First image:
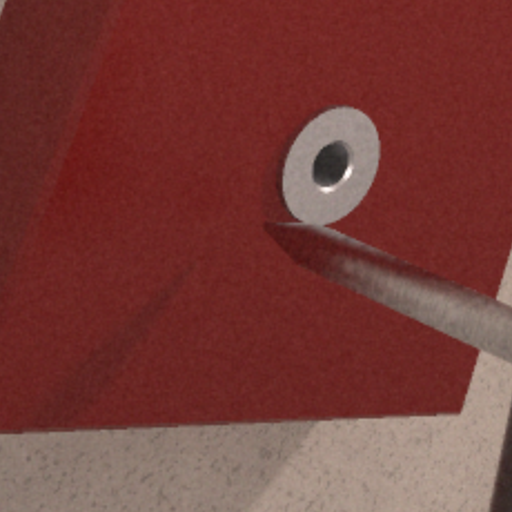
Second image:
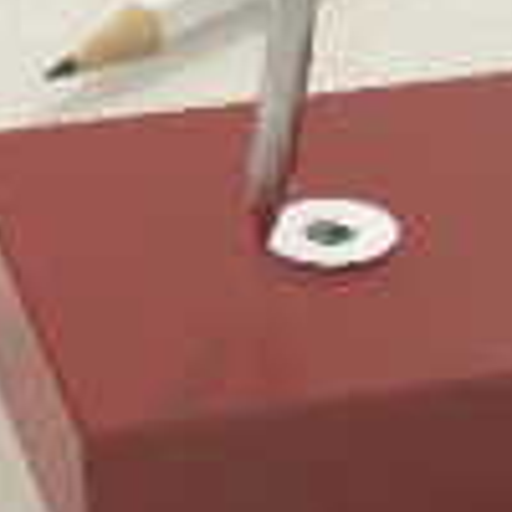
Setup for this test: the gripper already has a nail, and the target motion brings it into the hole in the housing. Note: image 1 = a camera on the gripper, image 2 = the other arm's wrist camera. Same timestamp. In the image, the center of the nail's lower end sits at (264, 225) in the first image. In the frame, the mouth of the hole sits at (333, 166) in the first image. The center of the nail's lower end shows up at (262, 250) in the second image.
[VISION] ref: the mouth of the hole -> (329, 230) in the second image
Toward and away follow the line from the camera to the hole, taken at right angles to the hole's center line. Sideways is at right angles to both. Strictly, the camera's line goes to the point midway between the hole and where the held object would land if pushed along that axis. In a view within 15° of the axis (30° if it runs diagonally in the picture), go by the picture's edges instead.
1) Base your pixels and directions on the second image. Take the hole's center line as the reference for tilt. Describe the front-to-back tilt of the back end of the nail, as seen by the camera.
Leaning away from the camera
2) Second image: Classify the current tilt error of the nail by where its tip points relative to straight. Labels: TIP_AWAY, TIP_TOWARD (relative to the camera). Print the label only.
TIP_TOWARD
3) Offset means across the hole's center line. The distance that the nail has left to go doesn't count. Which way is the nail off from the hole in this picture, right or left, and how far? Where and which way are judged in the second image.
Left, 7.2 mm
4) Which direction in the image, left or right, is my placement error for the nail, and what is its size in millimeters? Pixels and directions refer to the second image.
Left, 7.2 mm
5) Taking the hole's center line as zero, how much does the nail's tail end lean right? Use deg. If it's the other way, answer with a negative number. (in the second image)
+7
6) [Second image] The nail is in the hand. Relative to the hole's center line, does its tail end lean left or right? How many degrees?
7° right
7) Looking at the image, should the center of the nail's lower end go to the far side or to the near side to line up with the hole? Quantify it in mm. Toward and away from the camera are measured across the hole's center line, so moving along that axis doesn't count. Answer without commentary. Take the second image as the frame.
9.7 mm to the far side
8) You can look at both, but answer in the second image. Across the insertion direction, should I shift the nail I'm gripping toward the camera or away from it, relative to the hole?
I should shift it away from the camera.
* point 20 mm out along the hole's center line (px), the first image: (444, 215)
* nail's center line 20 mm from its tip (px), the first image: (395, 283)
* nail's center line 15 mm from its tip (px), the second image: (279, 118)
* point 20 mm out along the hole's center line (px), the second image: (331, 59)
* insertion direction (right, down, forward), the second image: [-0.03, 0.84, 0.55]
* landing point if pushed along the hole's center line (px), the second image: (262, 273)
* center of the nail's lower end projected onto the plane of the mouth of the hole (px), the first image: (250, 217)
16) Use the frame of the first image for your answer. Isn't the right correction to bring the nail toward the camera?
No
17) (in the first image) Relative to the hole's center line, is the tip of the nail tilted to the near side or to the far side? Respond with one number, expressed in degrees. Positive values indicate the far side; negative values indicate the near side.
-7
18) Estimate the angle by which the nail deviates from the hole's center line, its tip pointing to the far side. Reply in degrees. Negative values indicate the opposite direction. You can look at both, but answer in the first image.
-7
